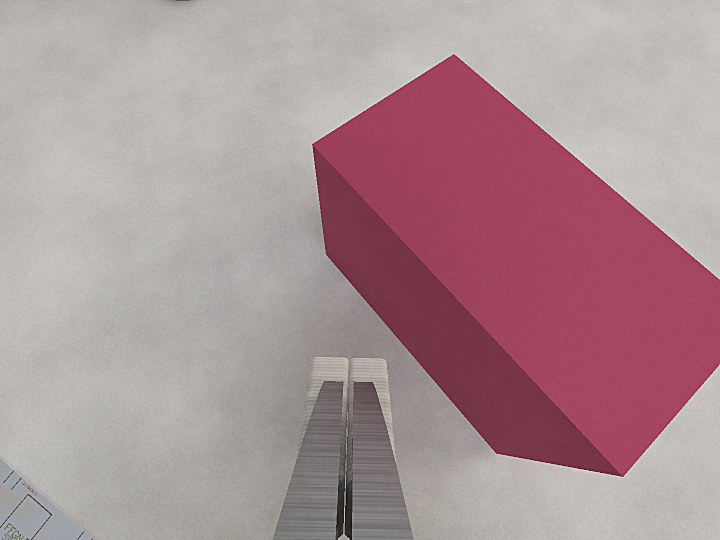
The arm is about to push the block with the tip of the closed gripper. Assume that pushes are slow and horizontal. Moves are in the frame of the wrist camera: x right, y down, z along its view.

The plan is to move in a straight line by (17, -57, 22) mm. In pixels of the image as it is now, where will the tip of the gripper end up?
(402, 186)

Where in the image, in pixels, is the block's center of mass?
(477, 275)

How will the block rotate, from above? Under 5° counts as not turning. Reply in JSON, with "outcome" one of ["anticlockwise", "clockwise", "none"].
{"outcome": "clockwise"}

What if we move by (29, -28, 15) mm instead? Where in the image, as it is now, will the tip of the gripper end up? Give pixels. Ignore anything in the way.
(447, 277)
